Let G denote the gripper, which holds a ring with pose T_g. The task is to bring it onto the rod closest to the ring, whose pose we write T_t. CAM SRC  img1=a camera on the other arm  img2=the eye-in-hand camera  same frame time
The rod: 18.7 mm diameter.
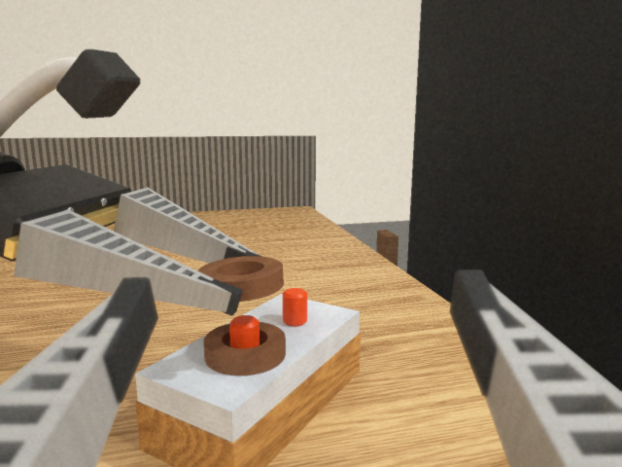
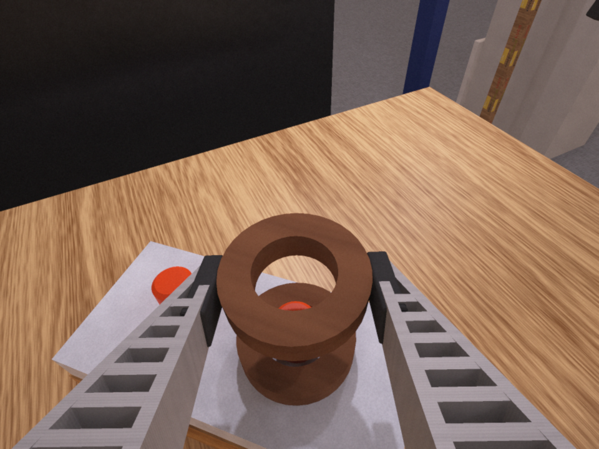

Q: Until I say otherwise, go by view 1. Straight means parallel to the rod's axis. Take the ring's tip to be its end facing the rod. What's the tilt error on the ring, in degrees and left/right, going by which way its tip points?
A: 3° right
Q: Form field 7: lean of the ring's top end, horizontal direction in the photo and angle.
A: Left, 3°
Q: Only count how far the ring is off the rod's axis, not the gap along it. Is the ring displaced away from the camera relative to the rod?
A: No
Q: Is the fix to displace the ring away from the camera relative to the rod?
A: Yes
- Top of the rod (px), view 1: [244, 319]
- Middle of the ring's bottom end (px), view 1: [242, 286]
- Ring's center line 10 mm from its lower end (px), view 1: [240, 271]
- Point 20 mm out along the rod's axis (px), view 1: [243, 290]
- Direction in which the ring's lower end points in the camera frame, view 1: [0.05, 0.97, 0.23]
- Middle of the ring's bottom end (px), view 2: [295, 288]
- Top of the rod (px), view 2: [294, 318]
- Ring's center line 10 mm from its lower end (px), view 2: [294, 273]
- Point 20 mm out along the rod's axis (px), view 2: [292, 292]
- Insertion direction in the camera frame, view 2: [0.03, 0.69, 0.73]
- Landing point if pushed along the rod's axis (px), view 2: [298, 319]
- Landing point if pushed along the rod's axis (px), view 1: [243, 320]
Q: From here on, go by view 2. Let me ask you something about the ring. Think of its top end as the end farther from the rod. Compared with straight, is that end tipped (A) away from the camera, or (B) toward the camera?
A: B
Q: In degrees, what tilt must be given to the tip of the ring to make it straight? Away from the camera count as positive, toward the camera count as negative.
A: -3°
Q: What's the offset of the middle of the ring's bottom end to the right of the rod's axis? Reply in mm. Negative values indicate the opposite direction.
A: 1
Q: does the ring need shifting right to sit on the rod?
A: no
